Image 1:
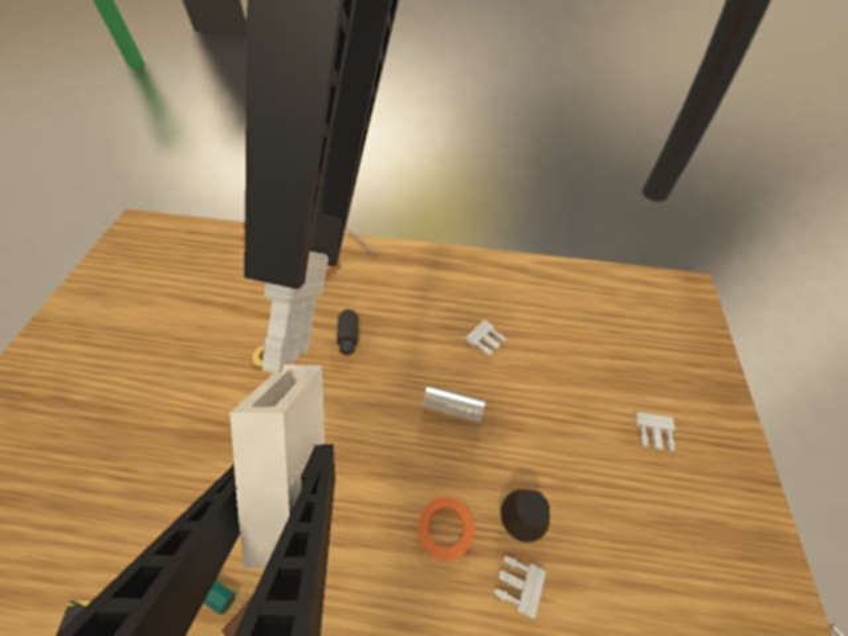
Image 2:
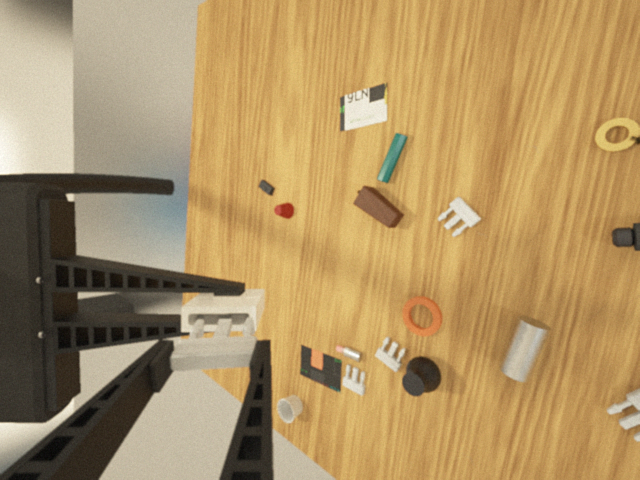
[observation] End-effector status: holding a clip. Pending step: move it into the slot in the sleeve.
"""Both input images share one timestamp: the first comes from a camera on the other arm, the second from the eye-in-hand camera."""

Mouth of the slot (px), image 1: [283, 385]
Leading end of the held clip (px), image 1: [287, 360]
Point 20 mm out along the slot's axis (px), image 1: [279, 321]
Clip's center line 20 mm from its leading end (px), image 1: [296, 298]
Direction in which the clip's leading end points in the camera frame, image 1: [-0.19, 0.97, 0.12]
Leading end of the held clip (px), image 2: [225, 322]
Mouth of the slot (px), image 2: [219, 319]
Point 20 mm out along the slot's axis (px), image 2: [209, 331]
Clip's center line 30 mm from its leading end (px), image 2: [215, 355]
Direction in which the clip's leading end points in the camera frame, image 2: [-0.14, -0.23, 0.96]
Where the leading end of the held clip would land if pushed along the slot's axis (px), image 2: [228, 319]
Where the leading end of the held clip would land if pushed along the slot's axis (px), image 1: [288, 379]
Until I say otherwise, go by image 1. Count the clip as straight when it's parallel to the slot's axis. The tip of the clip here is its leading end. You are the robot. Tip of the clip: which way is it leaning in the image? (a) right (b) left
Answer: b
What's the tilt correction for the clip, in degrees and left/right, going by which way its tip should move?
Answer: 11° right
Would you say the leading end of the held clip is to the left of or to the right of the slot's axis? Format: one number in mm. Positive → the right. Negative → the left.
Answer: 2
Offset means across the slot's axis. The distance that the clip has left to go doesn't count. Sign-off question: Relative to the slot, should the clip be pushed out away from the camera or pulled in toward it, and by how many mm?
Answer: In toward the camera, 5 mm
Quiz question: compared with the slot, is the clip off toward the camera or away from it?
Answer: Away from it
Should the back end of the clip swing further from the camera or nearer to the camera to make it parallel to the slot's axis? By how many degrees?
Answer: 0°
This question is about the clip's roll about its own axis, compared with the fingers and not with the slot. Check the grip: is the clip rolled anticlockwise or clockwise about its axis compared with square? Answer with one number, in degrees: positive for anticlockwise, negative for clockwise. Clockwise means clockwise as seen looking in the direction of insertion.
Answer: -1
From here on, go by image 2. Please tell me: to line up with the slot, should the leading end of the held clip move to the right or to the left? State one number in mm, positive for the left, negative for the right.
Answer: 5
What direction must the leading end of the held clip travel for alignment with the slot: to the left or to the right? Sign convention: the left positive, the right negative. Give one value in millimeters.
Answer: 5
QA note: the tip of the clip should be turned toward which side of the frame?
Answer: Right
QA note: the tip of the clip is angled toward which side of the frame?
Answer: Left
